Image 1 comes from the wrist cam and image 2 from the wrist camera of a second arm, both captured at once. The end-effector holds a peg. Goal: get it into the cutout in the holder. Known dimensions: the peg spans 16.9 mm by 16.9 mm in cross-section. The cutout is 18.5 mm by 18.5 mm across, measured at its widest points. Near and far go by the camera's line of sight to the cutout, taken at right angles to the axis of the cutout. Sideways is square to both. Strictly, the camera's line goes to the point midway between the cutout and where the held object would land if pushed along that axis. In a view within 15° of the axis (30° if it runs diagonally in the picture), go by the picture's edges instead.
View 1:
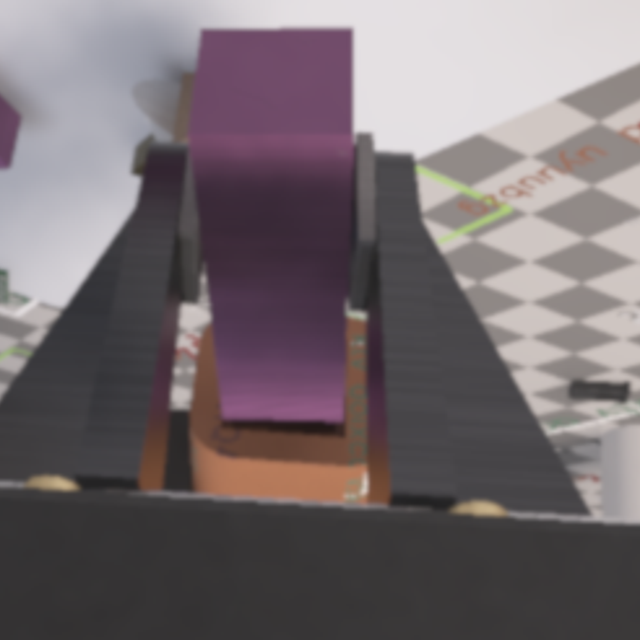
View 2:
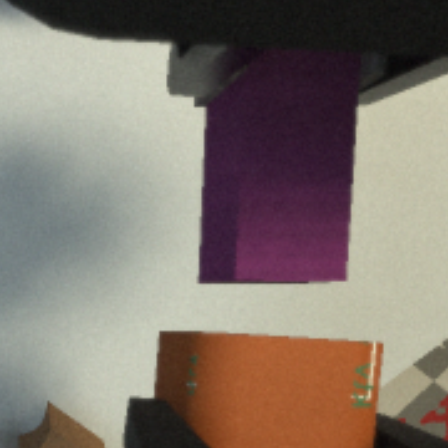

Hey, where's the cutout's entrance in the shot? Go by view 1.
(286, 382)
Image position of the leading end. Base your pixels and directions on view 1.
(284, 369)
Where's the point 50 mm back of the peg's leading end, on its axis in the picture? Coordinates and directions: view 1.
(275, 117)
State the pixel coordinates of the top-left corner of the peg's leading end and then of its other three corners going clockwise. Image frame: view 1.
(230, 321), (343, 323), (343, 420), (223, 417)
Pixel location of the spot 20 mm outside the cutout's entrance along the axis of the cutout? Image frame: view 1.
(291, 300)
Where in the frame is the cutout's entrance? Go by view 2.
(254, 336)
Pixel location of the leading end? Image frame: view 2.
(266, 282)
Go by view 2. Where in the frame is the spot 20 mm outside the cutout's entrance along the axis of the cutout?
(264, 219)
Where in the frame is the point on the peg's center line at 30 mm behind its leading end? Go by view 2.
(276, 95)
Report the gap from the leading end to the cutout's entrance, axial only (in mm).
9 mm
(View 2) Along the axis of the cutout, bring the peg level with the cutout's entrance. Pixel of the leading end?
(261, 336)
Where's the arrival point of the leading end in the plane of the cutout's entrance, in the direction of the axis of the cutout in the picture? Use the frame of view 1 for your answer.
(282, 403)
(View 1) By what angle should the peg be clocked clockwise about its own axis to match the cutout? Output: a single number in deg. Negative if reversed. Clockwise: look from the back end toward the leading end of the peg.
1
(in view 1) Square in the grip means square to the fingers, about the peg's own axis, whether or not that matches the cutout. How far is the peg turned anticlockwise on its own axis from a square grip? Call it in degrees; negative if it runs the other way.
0
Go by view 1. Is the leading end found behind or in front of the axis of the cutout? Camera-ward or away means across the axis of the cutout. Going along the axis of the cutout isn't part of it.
In front
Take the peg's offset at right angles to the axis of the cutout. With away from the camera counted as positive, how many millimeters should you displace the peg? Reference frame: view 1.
4 mm
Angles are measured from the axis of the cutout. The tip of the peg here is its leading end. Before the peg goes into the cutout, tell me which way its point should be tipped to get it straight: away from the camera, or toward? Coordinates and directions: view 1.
Toward
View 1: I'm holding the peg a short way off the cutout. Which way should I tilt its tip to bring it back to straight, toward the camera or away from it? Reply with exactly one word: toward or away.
toward
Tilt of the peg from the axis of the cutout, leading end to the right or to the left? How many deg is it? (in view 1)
Right, 3 degrees
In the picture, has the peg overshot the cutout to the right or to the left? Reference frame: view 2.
It has overshot to the right.
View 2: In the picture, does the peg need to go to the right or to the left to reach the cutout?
It needs to go to the left.
